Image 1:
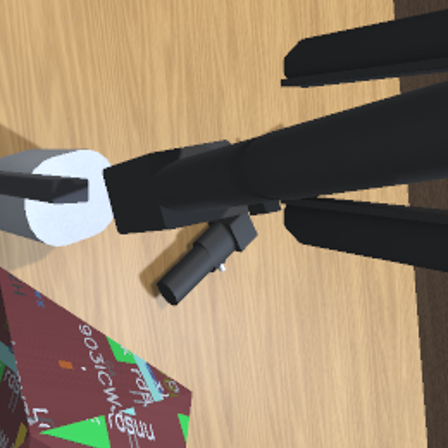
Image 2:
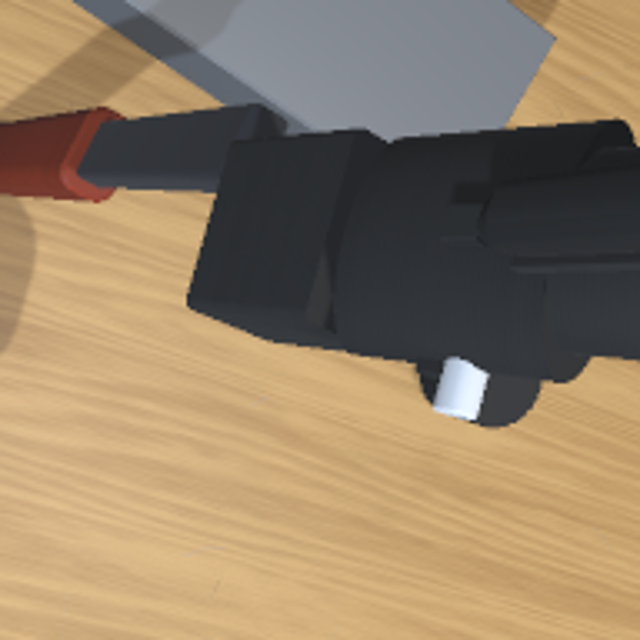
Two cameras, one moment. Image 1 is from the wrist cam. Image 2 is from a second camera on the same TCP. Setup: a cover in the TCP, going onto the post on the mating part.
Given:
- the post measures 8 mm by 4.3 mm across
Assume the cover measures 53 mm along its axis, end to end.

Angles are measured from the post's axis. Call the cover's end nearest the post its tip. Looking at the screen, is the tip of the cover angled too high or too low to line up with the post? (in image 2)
Too low

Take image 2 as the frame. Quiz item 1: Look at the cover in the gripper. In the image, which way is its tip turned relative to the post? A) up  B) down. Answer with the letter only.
B

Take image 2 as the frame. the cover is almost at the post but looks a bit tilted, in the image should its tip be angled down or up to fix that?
its tip should be angled up.

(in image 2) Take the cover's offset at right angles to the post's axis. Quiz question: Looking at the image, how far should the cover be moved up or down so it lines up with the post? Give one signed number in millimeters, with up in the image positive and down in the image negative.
+8.4 mm

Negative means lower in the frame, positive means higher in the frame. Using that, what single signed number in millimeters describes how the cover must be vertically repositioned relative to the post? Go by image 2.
+8.4 mm

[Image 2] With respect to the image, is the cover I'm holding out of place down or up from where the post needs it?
down

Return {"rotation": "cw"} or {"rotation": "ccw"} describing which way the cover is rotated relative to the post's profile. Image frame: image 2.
{"rotation": "ccw"}

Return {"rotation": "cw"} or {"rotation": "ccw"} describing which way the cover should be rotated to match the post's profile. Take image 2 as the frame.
{"rotation": "cw"}

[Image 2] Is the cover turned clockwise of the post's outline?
No.

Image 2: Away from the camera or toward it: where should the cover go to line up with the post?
Away from it

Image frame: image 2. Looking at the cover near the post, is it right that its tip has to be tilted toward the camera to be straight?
No

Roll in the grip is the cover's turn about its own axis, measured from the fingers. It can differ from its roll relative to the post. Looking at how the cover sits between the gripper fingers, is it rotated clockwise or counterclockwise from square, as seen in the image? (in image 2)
Counterclockwise
